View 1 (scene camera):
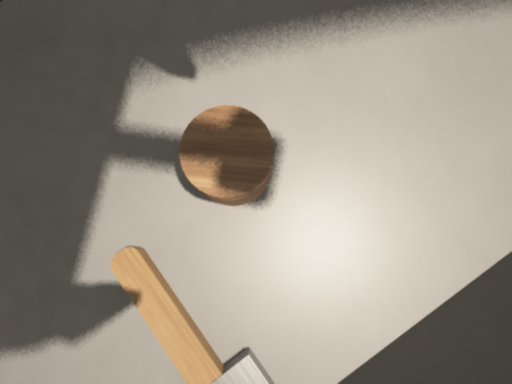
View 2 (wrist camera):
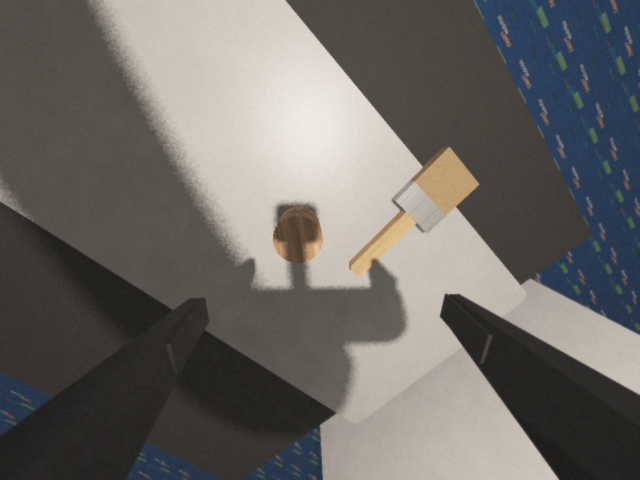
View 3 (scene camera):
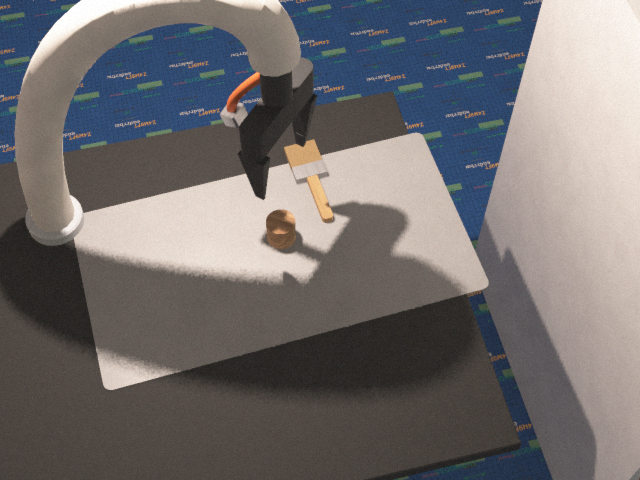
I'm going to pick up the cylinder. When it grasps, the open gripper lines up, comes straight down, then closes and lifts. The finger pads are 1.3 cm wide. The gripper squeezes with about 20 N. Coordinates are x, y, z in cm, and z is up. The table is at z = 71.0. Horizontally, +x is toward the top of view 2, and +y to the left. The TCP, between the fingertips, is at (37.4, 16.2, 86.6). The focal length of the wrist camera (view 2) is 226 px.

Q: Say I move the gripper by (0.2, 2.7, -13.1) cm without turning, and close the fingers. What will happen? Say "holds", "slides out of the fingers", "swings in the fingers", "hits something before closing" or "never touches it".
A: holds

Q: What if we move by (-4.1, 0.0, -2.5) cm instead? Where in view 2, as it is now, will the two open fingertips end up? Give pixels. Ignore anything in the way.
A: (235, 341) and (407, 336)

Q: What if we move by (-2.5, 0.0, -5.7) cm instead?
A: (245, 290) and (392, 287)

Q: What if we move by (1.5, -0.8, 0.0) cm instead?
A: (222, 277) and (465, 274)

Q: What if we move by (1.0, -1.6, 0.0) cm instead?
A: (241, 289) and (478, 286)
